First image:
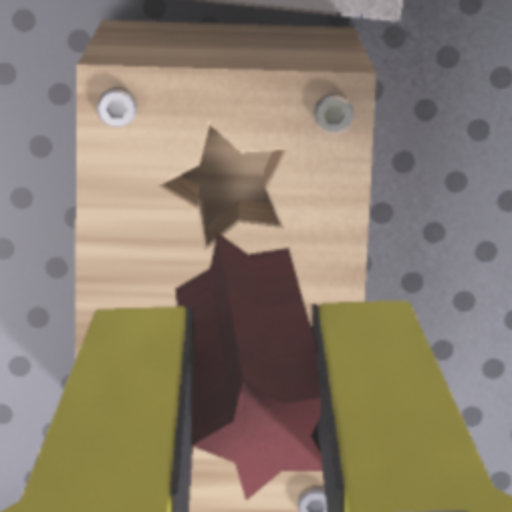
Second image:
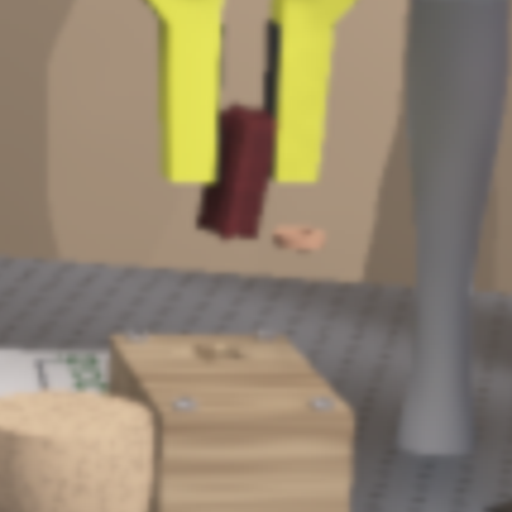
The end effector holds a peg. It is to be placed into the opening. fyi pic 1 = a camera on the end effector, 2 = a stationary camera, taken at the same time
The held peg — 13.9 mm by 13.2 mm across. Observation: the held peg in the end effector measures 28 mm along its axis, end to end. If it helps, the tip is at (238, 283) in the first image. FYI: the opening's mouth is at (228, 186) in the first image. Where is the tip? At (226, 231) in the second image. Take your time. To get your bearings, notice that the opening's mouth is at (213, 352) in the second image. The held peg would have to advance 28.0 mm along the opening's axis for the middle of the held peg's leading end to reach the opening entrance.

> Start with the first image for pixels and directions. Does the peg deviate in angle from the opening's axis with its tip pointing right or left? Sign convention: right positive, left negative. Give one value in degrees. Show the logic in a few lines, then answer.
Tip at (238, 283)
20 mm back along its center line: (258, 390)
If it were straight, that would be at (238, 364)
The difference has a component of 21.0 px right
At about 10.05 px/mm, that's 21.0 / 10.05 = 2.1 mm
Its back end leans asin(2.1 / 20) = 6° that way, so its tip points left
So: -6

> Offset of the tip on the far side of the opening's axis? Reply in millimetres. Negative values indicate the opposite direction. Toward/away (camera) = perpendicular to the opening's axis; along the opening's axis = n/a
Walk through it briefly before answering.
The first image: tip at (238, 283), opening at (228, 186)
The second image: tip at (226, 231), opening at (213, 352)
Let g be the gap along the axis, d the offset away from the first image's camera, and s the offset to the right in the first image
s ≈ 1.3 mm
In the first image it looks 11.0 mm out along the axis: 0.32 g + 0.95 d - 0.01 s = 11.0
In the second image it looks 26.7 mm out along the axis: 0.97 g - 0.24 d + 0.05 s = 26.7
Solving: g = 28.0 mm, d = 2.2 mm
So: 2.2

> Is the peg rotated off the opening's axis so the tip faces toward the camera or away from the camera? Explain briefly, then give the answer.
If it were straight, the peg would be seen about 23° from end-on
It's seen about 32° from end-on
Its back end leans 32 - 23 = 9° away from the camera, so its tip points toward the camera
So: Toward
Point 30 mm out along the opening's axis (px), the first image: (226, 272)
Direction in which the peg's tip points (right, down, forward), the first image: [-0.11, -0.34, 0.93]
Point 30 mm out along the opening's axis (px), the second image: (219, 219)
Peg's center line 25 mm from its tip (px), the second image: (247, 123)
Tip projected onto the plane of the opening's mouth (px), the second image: (221, 354)
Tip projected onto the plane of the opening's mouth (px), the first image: (238, 202)
